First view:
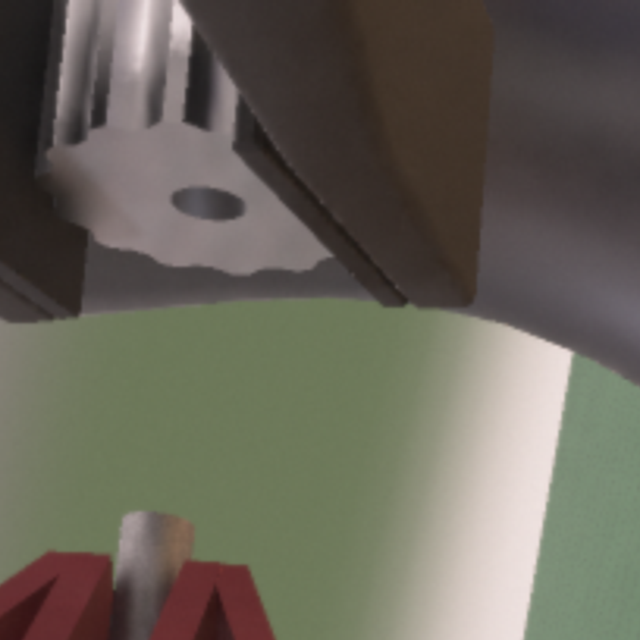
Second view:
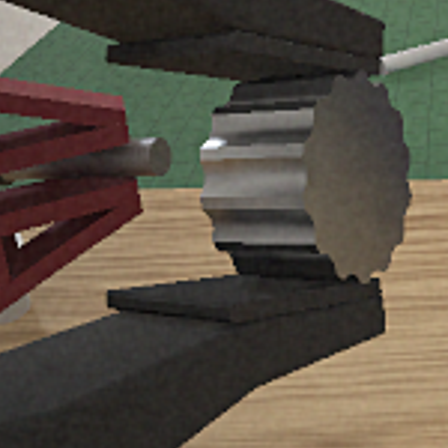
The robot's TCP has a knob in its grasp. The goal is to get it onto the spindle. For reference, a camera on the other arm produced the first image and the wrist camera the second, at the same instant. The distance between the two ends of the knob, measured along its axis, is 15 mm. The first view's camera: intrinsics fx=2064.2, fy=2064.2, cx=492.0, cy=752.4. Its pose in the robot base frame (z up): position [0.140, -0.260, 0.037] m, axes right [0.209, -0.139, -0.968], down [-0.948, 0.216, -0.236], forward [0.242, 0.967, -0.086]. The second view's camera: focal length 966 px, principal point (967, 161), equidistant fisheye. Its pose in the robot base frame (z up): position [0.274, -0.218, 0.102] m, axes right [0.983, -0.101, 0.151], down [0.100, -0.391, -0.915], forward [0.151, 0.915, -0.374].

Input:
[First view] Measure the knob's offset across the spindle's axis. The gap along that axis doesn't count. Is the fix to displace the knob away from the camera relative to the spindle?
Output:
Yes
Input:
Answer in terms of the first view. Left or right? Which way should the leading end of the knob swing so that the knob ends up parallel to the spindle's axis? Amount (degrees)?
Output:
Left, 1°
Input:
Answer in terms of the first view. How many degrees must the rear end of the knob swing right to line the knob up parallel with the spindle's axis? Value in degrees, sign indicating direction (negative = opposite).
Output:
1
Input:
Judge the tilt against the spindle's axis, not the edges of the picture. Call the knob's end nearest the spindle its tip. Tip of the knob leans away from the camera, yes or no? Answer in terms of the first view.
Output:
Yes
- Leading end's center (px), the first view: (209, 204)
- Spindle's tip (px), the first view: (159, 524)
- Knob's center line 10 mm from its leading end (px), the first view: (221, 71)
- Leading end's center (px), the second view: (262, 179)
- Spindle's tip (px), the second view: (160, 156)
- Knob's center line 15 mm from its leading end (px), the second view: (359, 176)
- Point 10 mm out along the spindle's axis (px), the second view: (213, 154)
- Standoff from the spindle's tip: 21.9 mm
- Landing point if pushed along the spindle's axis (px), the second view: (138, 182)
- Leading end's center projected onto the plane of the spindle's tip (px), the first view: (173, 499)
